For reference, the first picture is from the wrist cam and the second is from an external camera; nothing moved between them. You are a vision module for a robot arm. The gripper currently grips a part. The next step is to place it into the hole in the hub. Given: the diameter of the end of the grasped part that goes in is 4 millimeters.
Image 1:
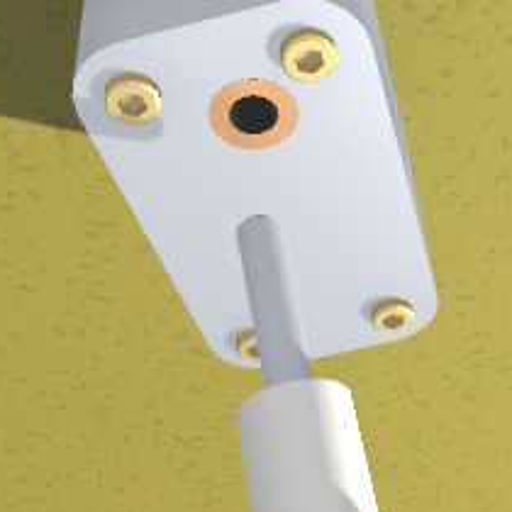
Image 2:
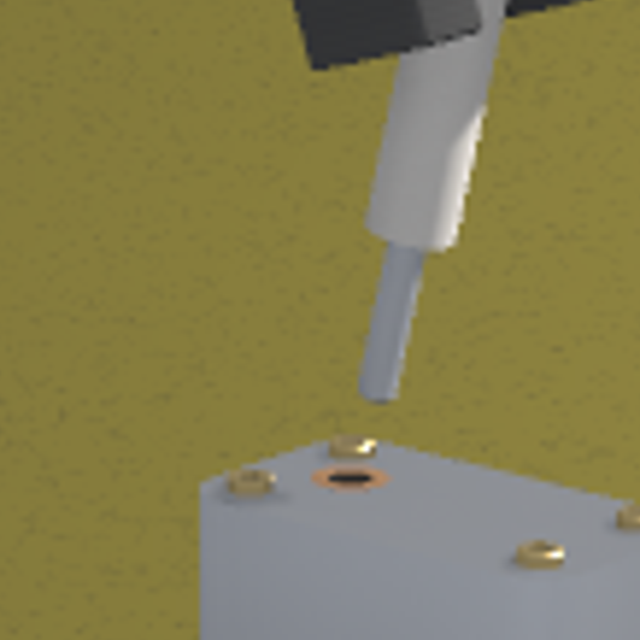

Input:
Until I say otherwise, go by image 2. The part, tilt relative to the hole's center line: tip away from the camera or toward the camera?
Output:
Away
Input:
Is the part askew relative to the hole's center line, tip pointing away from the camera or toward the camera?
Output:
Away
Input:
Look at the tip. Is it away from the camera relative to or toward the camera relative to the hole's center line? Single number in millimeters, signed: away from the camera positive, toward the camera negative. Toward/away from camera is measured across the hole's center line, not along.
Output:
-3.8
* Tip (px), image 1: (257, 224)
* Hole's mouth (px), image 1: (253, 114)
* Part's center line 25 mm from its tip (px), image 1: (310, 489)
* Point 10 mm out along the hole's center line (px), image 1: (257, 190)
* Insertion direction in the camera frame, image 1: [-0.10, -0.74, 0.66]
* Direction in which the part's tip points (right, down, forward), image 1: [-0.21, -0.83, 0.51]
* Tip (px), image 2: (375, 398)
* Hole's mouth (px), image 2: (350, 478)
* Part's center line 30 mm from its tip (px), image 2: (434, 118)
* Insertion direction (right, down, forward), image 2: [-0.01, 0.92, 0.38]
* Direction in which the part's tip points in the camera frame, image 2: [-0.21, 0.88, 0.43]
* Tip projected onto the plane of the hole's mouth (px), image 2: (374, 489)
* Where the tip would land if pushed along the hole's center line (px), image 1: (254, 152)
